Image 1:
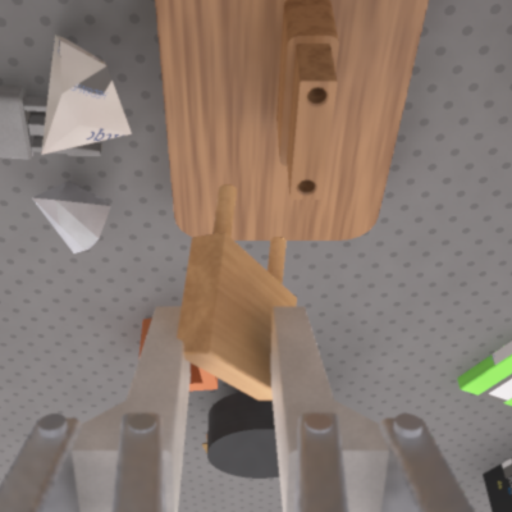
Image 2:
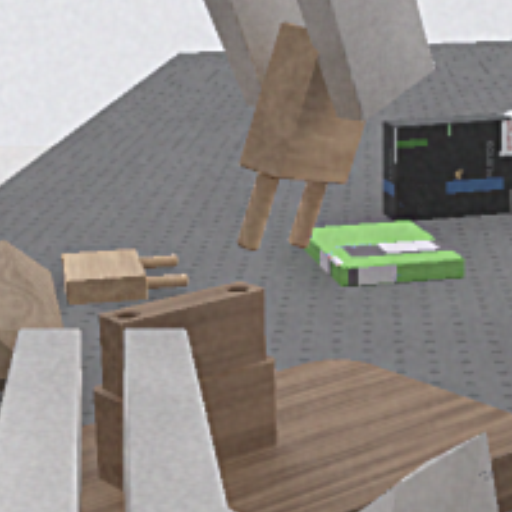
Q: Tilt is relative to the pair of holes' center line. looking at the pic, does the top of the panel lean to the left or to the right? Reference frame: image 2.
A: right
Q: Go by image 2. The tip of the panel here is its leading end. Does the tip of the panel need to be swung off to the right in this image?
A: Yes.
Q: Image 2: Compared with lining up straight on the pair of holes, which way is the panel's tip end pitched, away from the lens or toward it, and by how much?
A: Toward the lens, 6°
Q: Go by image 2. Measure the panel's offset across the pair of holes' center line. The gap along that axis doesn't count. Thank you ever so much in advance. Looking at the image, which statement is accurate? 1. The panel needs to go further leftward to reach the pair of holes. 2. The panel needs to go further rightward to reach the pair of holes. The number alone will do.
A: 1
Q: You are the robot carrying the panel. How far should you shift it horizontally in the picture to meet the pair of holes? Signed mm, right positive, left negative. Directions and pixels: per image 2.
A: -18.6 mm
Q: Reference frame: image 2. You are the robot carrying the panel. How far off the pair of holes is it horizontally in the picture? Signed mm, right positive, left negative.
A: +18.6 mm
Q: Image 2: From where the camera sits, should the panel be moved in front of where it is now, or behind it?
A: behind
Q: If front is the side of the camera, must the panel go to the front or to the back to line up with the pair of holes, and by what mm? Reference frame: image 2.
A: To the back, 3.5 mm.
